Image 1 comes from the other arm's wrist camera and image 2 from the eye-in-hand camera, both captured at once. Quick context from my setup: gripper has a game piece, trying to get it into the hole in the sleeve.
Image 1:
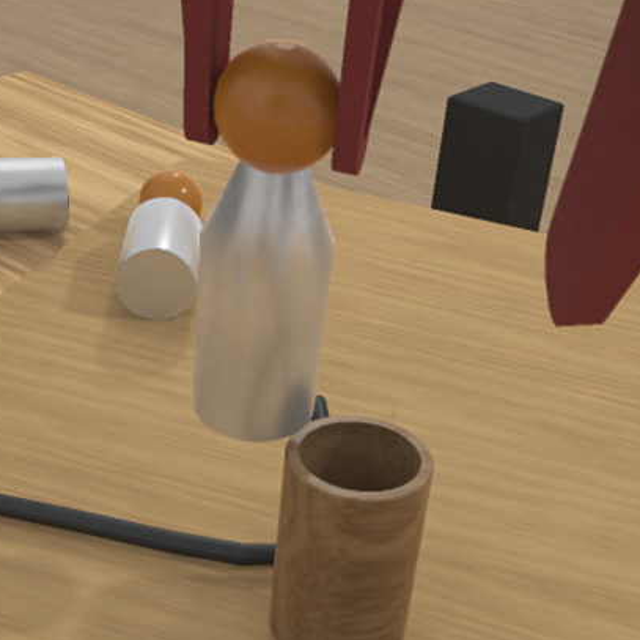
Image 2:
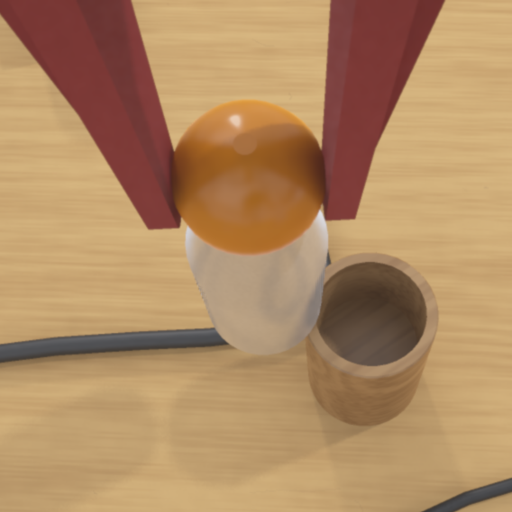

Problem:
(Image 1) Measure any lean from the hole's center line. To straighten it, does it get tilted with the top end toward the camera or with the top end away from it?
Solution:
Top away
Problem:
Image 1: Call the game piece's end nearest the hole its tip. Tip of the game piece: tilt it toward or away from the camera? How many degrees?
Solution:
Toward, 7°
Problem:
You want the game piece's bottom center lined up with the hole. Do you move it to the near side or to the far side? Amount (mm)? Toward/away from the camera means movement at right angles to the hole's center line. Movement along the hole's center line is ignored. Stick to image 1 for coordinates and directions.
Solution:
Near side, 7.0 mm
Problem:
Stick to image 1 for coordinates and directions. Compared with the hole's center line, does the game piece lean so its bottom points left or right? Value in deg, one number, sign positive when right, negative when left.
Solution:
-1
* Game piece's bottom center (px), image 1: [253, 403]
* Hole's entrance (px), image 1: [360, 455]
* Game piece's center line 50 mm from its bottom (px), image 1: [270, 209]
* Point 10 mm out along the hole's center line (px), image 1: [365, 417]
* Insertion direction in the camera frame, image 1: [-0.11, 0.84, 0.53]
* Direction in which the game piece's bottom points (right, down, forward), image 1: [-0.12, 0.77, 0.62]
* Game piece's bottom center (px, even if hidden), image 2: [264, 299]
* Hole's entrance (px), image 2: [370, 312]
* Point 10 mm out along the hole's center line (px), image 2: [372, 297]
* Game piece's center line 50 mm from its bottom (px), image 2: [255, 227]
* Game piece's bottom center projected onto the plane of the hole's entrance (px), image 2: [266, 308]
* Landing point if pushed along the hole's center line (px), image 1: [251, 426]
